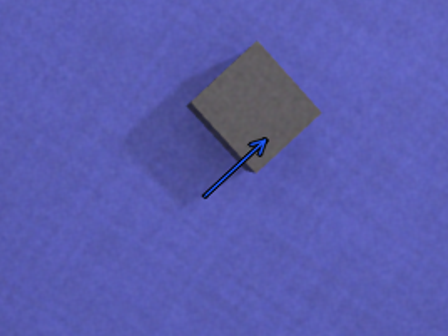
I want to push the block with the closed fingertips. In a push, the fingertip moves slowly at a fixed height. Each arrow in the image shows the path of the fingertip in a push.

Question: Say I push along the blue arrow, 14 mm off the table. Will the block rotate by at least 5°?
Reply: Yes
